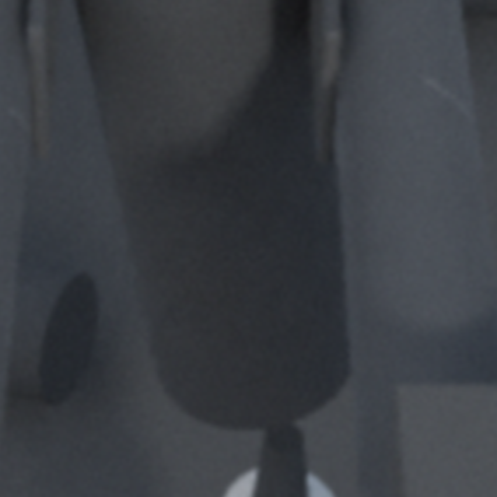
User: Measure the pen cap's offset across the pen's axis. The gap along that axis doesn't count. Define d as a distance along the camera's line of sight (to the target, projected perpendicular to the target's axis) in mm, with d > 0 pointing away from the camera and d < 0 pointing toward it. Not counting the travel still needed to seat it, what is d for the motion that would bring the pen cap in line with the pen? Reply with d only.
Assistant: -2
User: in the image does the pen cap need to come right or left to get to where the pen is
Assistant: right
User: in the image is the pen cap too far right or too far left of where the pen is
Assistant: too far left
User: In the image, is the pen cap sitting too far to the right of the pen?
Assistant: No
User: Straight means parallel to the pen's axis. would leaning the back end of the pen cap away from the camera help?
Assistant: yes
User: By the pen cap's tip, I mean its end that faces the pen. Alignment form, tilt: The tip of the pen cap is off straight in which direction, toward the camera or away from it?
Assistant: The tip is off straight by 3° away from the camera.
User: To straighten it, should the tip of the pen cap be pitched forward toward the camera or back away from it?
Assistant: The tip should be pitched forward toward the camera.
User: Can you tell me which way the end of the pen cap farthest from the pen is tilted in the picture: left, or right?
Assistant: Left
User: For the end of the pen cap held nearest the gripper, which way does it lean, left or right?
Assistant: left
